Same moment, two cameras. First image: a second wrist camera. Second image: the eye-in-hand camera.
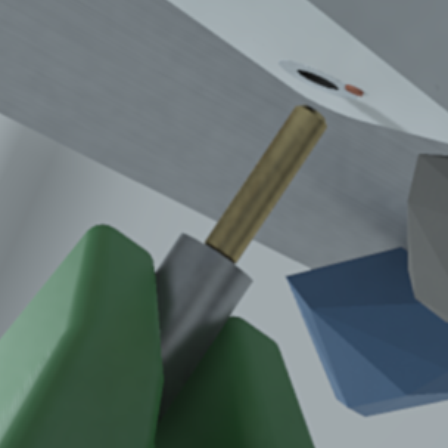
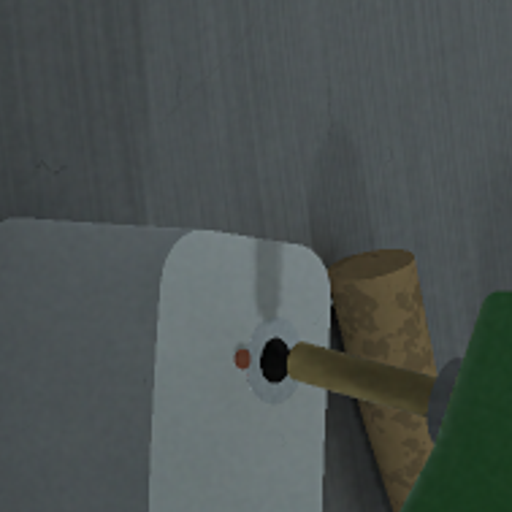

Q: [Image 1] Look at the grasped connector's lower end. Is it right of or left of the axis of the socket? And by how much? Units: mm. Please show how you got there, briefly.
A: Tip at [314, 112], socket at [318, 79]
Gap along the axis ≈ 3.3 mm
Pushed straight in, it lands at [327, 82]
Its miss has a component of 9.8 px right
Scale that way ≈ 9.7 px/mm
Offset = 9.8 / 9.7 = 1.0 mm
Answer: Right, 1.0 mm

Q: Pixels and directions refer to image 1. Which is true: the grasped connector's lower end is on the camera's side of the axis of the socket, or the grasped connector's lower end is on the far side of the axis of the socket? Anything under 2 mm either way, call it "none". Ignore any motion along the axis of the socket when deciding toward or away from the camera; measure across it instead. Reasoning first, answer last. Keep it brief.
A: Image 1: tip at [314, 112], socket at [318, 79]
Image 2: tip at [294, 359], socket at [275, 360]
Let g be the gap along the axis, d the offset away from image 1's camera, and s the offset to the right in image 1
s ≈ 1.0 mm
In image 1 it looks 3.2 mm out along the axis: 0.98 g + 0.2 d = 3.2
In image 2 it looks -0.3 mm across the axis (down is positive): -0.76 d - 0.65 s = -0.3
Solving: g = 3.4 mm, d = -0.5 mm
Answer: none

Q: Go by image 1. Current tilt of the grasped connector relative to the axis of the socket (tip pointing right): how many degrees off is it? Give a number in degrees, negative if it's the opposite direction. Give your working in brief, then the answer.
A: Tip at [314, 112]
20 mm back along its center line: [206, 273]
If it were straight, that would be at [235, 290]
The difference has a component of 33.7 px left
At about 9.81 px/mm, that's 33.7 / 9.81 = 3.4 mm
Its rear end leans asin(3.4 / 20) = 10° that way, so its tip points right
Answer: 10

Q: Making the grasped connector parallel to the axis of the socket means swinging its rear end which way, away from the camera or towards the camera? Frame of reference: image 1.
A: Away

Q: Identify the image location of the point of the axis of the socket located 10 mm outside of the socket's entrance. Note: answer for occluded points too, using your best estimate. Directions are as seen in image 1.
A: [279, 168]

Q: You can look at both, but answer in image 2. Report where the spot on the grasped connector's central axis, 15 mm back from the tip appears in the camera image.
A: [423, 395]

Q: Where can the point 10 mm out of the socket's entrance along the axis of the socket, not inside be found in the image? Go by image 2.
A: [353, 369]

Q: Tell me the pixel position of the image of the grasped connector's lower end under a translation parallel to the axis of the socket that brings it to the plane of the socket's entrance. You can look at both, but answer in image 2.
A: [268, 356]
